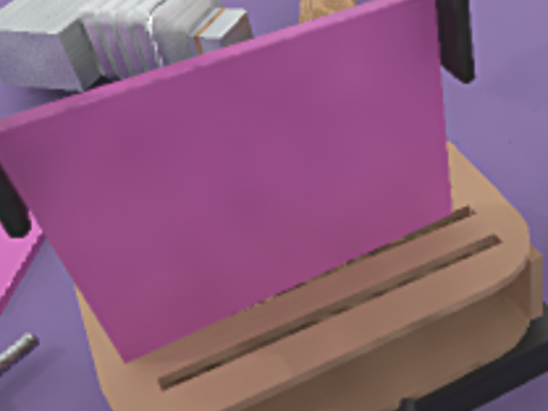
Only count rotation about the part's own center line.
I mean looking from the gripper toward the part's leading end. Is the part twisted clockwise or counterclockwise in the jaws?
Counterclockwise
